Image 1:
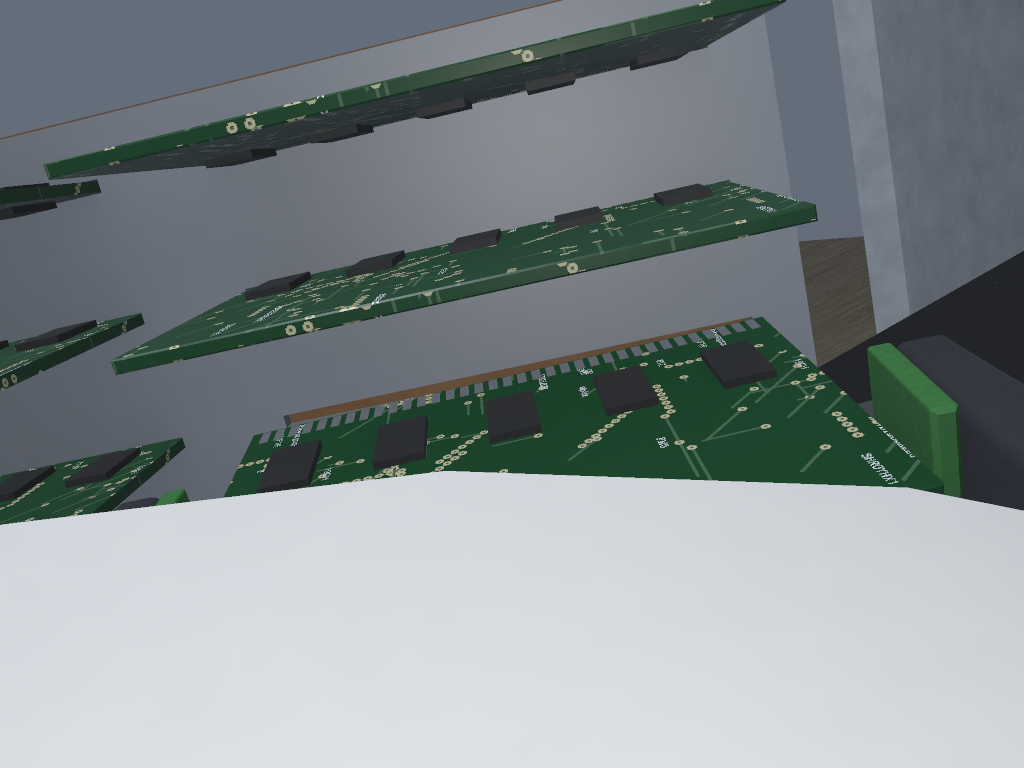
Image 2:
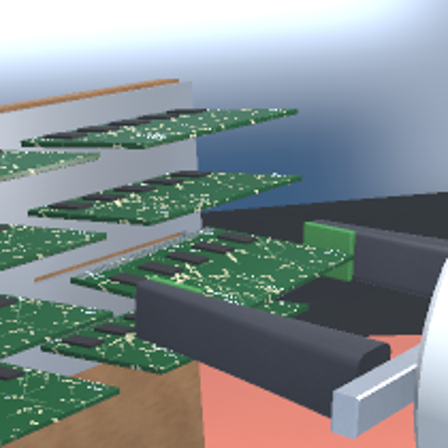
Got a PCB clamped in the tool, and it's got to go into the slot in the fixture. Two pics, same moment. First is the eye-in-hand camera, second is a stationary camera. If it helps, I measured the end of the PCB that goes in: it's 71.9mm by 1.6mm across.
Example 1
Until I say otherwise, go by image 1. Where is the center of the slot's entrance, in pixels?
(513, 373)

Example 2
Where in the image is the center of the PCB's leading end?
(507, 381)

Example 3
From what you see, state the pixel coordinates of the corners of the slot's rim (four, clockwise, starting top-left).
(290, 414), (745, 318), (747, 331), (293, 426)

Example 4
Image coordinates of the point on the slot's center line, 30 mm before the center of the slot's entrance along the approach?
(504, 435)

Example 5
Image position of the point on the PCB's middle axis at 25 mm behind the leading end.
(519, 457)

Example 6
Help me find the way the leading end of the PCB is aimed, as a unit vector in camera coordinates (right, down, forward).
[-0.06, -0.35, 0.94]

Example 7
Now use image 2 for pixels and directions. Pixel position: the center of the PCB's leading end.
(143, 252)

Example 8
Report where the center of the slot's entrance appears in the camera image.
(115, 255)

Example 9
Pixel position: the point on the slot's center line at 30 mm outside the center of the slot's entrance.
(193, 264)

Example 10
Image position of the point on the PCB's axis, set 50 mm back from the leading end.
(292, 284)

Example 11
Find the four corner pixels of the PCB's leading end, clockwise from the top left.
(72, 276), (205, 227), (205, 232), (72, 282)

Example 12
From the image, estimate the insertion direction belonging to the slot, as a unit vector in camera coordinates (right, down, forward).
[-0.70, -0.05, 0.72]

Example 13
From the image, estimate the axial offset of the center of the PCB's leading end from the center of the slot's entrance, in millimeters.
11.5 mm

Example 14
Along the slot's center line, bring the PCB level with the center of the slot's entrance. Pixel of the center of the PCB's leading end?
(115, 249)

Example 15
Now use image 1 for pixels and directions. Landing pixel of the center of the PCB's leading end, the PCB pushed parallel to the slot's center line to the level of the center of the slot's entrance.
(510, 361)

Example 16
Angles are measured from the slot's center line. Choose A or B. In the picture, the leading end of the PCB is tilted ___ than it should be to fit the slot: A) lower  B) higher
B

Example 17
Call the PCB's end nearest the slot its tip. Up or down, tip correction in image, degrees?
Down 6°

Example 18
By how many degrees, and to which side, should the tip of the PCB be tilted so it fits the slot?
6° to the right

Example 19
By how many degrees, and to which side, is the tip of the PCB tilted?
6° to the left

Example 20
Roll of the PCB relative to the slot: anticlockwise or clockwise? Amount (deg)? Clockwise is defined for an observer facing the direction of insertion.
0°

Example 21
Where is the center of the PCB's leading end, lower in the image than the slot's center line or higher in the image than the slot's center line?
higher

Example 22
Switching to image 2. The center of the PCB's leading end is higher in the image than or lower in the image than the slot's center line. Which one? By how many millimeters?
higher, 1.8 mm

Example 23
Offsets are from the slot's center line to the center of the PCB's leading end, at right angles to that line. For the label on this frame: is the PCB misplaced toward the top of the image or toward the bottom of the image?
Top

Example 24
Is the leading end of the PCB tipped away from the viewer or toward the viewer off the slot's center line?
toward
